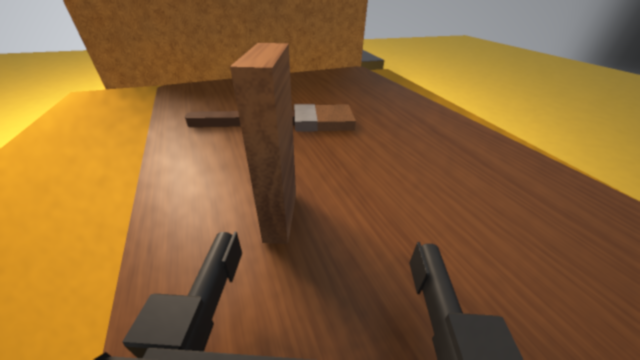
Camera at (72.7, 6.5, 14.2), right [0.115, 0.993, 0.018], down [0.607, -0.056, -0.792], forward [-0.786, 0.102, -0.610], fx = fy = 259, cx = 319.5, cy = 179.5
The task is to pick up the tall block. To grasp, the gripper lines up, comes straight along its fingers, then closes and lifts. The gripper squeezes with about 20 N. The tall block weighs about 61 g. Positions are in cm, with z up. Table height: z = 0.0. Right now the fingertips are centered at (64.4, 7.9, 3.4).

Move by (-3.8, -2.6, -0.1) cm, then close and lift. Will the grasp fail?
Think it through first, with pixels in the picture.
Open fingertips: (206, 197) and (347, 205)
Their height above the table: 3.3 cm
Way in: clear.
The fingers overlap it by 0.6 cm from their tips.
Width at the pads: 1.7 cm
Once gripped, the pads press on it head-on.
Weight: about 61 g
Center of mass: (274, 152)
The pads can hold that.
Answer: No

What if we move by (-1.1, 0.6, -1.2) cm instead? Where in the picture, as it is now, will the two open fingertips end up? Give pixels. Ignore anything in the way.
(257, 240) and (411, 248)

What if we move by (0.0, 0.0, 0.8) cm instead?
(237, 232) and (416, 242)

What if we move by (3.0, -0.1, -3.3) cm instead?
(240, 332) and (418, 344)

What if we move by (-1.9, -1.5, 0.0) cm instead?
(216, 217) and (372, 226)
